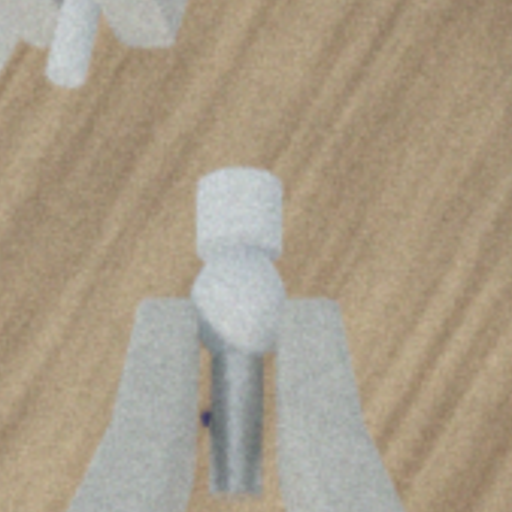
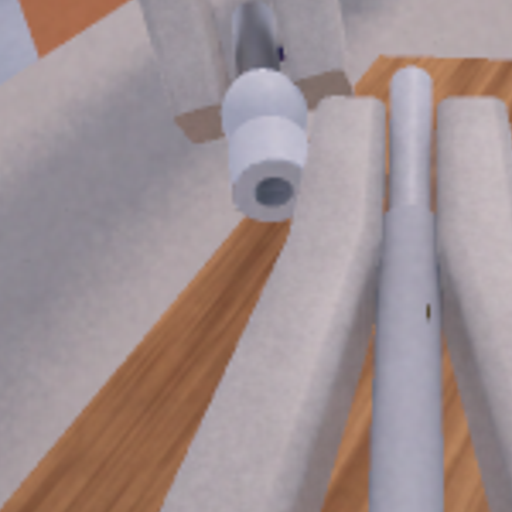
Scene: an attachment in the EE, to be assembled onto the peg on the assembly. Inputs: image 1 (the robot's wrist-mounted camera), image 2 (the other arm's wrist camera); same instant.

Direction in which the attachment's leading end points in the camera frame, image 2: [0.08, 0.65, -0.76]
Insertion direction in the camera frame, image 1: [0.20, -0.95, 0.25]
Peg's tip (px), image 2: x=411, y=83
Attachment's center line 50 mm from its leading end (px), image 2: x=253, y=21
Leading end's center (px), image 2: x=273, y=192
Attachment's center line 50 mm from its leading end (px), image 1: x=235, y=492
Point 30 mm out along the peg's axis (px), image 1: x=19, y=262
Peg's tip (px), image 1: x=64, y=77
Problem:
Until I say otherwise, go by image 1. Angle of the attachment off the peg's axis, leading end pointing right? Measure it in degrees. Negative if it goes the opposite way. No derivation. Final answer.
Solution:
-9
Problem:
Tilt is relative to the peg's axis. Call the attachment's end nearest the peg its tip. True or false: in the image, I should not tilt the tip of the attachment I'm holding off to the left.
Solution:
True
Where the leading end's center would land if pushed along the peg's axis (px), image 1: x=244, y=162
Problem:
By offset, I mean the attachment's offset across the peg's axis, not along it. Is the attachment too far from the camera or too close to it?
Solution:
Too far from the camera, by 15 mm.
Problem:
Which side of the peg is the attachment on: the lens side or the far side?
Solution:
the far side
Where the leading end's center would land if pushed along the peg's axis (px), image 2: x=271, y=209
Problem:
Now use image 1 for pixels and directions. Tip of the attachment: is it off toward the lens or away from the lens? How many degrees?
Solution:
Away from the lens, 2°
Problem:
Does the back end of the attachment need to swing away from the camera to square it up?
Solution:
Yes
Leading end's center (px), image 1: x=239, y=185
